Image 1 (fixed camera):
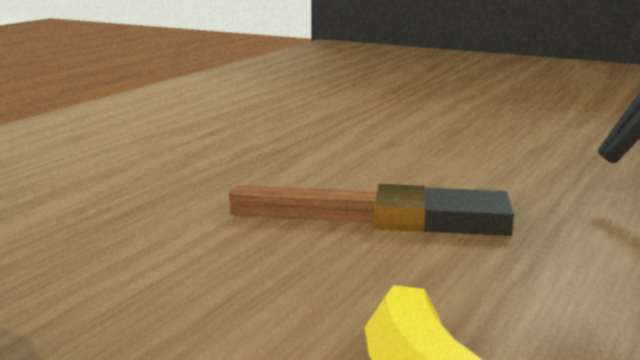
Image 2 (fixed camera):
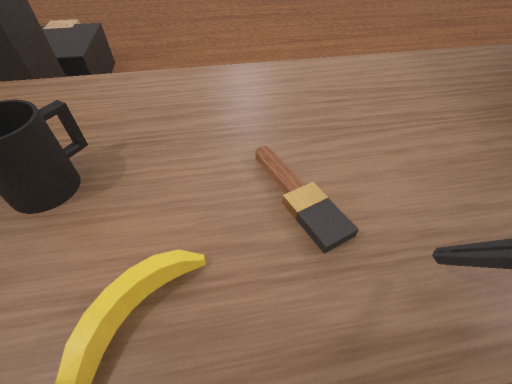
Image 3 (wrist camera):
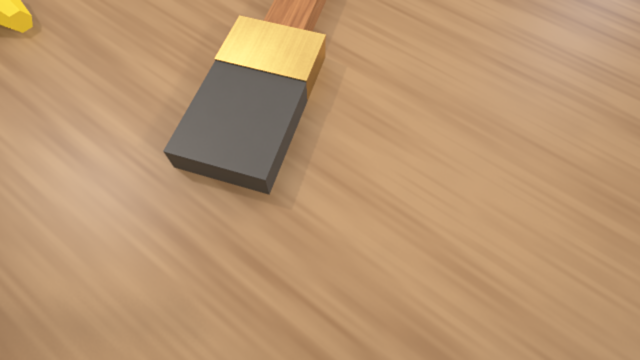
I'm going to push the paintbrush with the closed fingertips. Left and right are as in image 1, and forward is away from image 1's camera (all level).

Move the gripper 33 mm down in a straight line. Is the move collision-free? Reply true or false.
false
